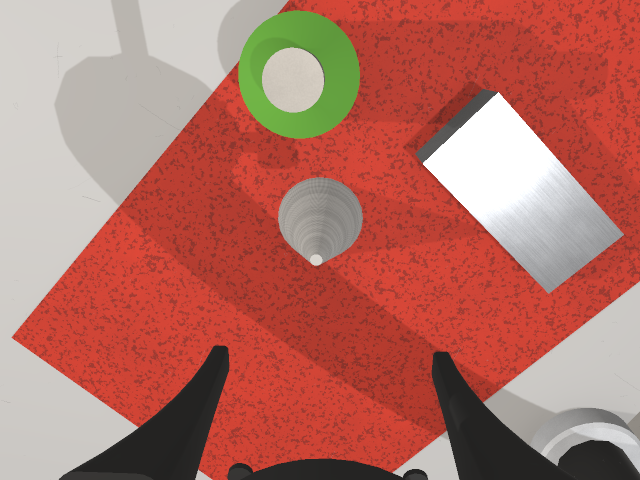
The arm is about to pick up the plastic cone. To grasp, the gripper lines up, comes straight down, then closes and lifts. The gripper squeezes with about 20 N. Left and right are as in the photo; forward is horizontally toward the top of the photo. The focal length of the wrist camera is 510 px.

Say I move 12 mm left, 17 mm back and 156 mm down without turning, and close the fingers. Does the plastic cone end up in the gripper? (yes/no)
yes

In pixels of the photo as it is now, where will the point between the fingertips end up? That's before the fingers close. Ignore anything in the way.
(313, 245)
